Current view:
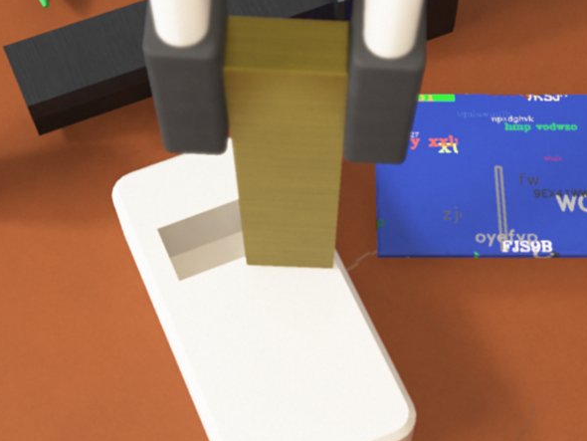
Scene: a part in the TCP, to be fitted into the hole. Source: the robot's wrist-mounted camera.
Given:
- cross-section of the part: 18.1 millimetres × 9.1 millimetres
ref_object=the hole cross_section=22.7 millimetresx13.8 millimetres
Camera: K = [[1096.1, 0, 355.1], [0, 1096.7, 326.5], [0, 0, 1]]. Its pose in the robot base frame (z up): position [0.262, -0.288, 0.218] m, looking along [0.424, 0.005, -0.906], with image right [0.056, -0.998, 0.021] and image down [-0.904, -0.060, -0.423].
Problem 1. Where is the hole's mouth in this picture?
(218, 236)

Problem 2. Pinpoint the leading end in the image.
(290, 247)

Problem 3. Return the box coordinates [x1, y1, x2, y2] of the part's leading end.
[246, 225, 334, 269]

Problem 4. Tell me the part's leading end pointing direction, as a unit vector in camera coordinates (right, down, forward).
[-0.05, 0.32, 0.95]

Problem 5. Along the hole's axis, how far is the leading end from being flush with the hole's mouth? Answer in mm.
1 mm

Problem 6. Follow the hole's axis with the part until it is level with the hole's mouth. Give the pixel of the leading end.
(290, 249)

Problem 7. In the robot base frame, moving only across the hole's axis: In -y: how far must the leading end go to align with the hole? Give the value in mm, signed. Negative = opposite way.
-16

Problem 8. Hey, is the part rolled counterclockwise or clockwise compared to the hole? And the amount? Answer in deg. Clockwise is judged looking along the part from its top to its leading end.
Clockwise, 25 deg

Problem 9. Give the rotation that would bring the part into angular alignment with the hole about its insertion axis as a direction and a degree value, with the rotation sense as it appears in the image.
anticlockwise 25 deg

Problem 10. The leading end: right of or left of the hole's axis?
Right

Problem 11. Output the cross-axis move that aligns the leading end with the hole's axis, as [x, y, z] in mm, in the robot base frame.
[2.2, 15.6, 0.0]

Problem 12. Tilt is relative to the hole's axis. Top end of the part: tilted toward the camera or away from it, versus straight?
Toward

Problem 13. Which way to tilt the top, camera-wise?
Away from the camera.

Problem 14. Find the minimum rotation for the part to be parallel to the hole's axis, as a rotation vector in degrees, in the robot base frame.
[-2, 6, 0]

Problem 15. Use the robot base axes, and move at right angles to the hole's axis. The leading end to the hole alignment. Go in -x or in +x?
+x

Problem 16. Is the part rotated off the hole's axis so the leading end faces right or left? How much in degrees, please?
Left, 1 deg

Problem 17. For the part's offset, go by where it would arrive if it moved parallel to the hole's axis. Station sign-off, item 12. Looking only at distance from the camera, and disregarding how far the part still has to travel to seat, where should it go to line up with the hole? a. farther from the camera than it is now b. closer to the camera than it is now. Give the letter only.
a

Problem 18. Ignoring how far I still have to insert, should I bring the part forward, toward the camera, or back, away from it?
I should bring it back.

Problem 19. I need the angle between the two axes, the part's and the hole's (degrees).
6 deg
